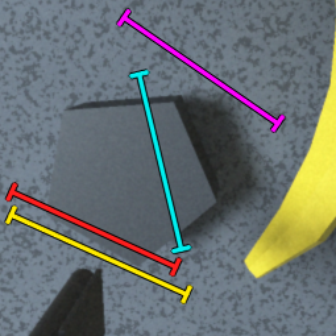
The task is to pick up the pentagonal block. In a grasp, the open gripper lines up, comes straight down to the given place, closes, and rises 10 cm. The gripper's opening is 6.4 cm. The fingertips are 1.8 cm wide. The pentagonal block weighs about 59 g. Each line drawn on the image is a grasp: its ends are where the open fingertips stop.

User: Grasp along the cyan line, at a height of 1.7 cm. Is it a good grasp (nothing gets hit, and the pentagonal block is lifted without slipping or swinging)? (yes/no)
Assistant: yes
